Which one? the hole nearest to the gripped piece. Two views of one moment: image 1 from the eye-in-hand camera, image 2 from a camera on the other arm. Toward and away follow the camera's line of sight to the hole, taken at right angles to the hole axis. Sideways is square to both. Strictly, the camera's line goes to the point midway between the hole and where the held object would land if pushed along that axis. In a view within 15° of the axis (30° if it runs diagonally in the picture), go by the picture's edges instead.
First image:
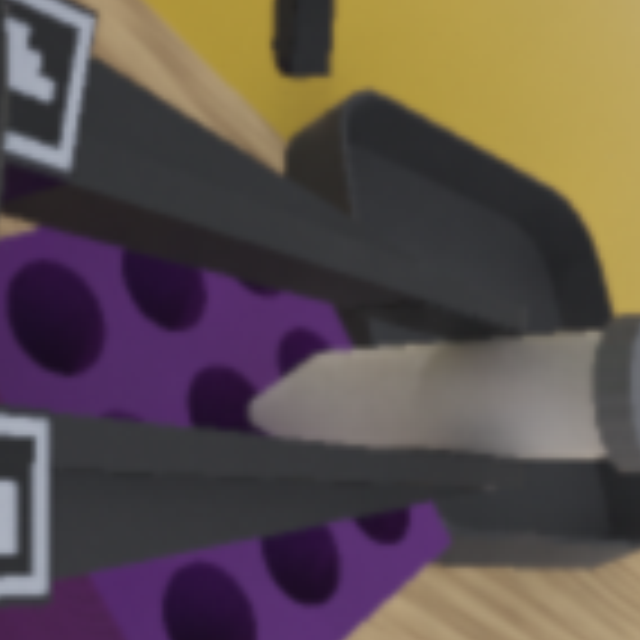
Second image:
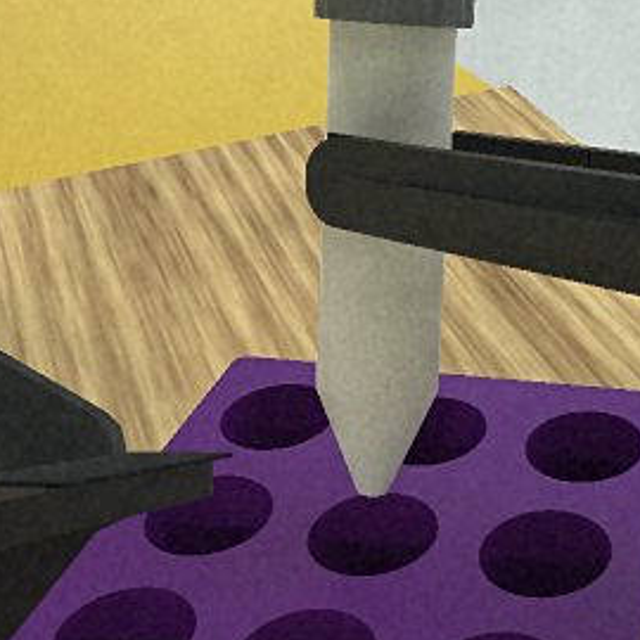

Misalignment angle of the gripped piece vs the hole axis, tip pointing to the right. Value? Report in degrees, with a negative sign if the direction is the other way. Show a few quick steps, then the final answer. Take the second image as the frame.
Tip at [372, 491]
50 mm back along its center line: [386, 191]
If it were straight, that would be at [335, 221]
The difference has a component of 56.1 px to the right
At about 6.57 px/mm, that's 56.1 / 6.57 = 8.5 mm
Its back end leans asin(8.5 / 50) = 10° that way, so its tip points to the left
=> -10
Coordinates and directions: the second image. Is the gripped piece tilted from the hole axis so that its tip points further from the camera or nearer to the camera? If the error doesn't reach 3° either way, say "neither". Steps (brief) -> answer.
If it were straight, the gripped piece would be seen about 53° from end-on
It's seen about 70° from end-on
Its back end leans 70 - 53 = 17° further from the camera, so its tip points nearer to the camera
=> Nearer
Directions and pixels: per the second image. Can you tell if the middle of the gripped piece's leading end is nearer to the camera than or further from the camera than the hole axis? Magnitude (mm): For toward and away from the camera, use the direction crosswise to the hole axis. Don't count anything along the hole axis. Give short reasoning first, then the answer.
The second image: tip at [372, 491], hole at [372, 532]
The first image: tip at [257, 412], hole at [230, 417]
Let g be the gap along the axis, d the offset away from the second image's camera, and s the offset to the right in the second image
s ≈ 0.9 mm
In the second image it looks 6.6 mm out along the axis: 0.79 g + 0.62 d = 6.6
In the first image it looks 1.8 mm across the axis (down is positive): 0.92 d + 0.38 s = 1.8
Solving: g = 7.1 mm, d = 1.6 mm
=> Further, 1.6 mm
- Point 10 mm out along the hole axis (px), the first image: [263, 397]
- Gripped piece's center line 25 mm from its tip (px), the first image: [360, 406]
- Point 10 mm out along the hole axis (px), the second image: [366, 484]
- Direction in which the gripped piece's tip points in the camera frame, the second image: [-0.07, 0.98, 0.17]
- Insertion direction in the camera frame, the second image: [0.04, 0.88, 0.47]
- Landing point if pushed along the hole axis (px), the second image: [377, 525]
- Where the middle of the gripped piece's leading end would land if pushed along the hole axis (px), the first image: [234, 425]
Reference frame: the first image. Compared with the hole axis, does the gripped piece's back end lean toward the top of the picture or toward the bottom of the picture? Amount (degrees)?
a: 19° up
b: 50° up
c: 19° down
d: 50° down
c
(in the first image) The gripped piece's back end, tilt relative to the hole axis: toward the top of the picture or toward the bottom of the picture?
Down
